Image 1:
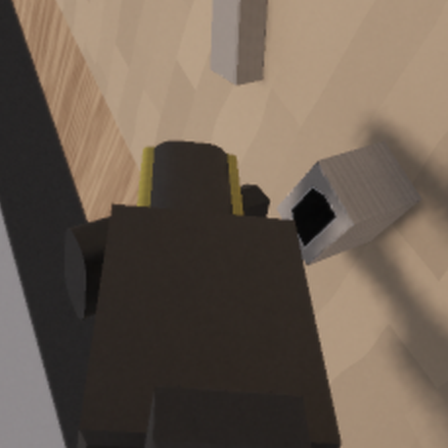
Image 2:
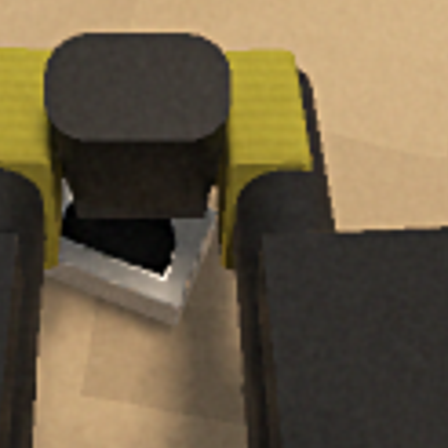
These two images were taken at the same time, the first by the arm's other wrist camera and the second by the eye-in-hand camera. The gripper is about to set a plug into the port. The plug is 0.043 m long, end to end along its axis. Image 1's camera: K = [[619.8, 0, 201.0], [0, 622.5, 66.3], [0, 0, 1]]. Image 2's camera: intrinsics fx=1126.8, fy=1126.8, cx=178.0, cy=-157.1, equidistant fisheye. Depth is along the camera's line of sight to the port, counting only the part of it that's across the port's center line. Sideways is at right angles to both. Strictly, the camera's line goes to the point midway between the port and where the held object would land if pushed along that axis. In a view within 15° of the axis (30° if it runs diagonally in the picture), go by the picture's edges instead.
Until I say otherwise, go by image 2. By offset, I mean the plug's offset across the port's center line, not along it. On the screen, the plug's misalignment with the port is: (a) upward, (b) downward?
(a) upward

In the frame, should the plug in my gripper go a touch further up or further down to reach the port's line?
down

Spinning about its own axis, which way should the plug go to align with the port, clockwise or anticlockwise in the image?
It should go clockwise.

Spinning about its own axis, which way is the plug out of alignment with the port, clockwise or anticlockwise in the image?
It's out anticlockwise.

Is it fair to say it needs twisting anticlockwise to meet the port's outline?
No

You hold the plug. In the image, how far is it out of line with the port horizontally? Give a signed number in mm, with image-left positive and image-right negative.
-3 mm

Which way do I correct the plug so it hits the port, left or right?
left

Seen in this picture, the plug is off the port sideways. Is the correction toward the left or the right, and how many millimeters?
Toward the left, 3 mm
